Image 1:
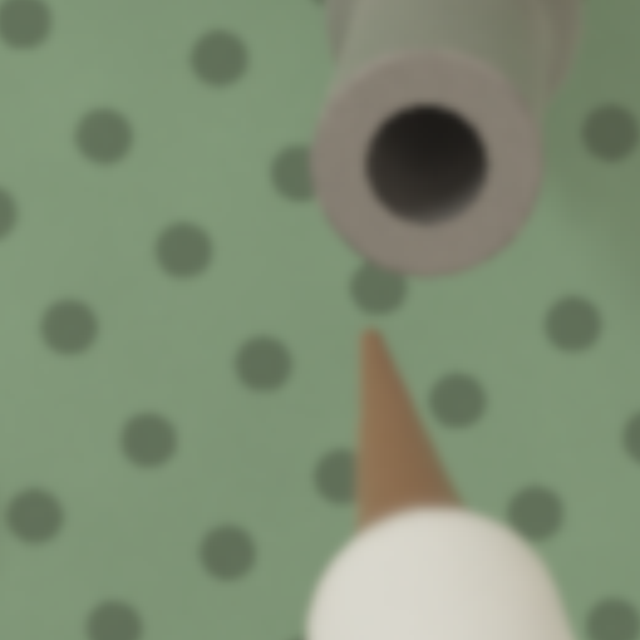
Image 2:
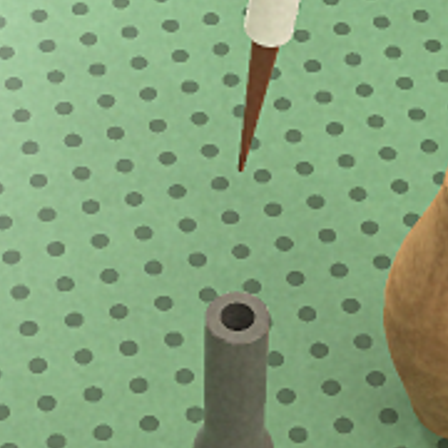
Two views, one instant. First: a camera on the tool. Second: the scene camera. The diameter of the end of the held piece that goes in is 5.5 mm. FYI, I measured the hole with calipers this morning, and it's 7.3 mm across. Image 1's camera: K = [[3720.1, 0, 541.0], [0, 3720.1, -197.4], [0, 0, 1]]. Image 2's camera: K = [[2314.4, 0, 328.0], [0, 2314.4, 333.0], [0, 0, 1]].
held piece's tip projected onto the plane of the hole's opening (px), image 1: x=412, y=140
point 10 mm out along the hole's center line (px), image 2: x=238, y=288
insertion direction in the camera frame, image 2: [-0.05, 0.58, 0.81]
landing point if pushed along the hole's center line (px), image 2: x=236, y=310
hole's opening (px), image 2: x=237, y=316
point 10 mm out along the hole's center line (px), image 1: x=420, y=200
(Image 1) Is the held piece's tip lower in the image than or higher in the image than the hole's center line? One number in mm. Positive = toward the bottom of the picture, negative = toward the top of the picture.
-1
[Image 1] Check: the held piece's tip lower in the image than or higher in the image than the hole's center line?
higher
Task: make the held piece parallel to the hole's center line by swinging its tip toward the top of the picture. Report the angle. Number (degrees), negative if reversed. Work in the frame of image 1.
0
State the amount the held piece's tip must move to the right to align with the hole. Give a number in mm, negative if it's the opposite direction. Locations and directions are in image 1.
1
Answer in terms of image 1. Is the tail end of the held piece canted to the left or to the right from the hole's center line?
right
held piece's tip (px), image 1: x=371, y=339
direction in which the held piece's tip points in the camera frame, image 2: [-0.15, 0.55, 0.82]
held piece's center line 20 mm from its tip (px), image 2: x=253, y=105
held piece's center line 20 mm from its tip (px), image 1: x=397, y=459
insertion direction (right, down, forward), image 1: [0.01, -0.11, 0.99]
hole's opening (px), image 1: x=426, y=164
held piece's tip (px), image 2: x=240, y=169
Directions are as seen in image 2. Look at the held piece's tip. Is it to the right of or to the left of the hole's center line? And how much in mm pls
0 mm
